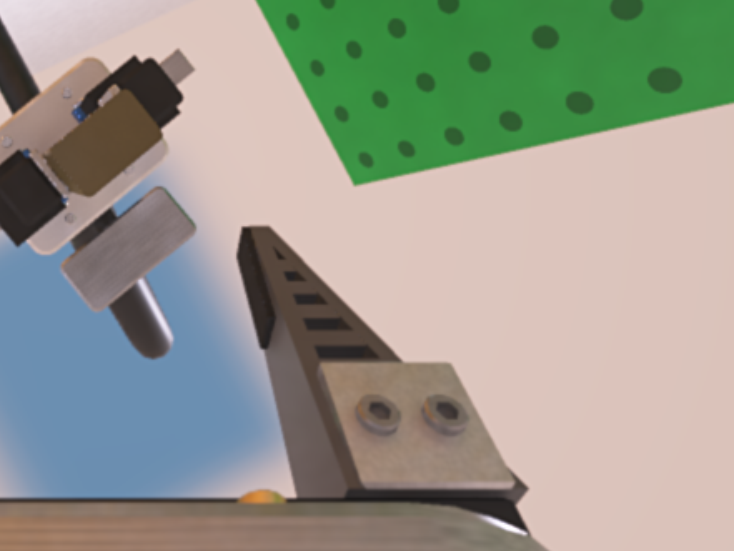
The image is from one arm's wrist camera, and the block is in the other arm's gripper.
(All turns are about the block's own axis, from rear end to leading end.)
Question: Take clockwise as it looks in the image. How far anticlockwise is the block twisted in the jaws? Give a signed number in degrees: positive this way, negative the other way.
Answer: 0
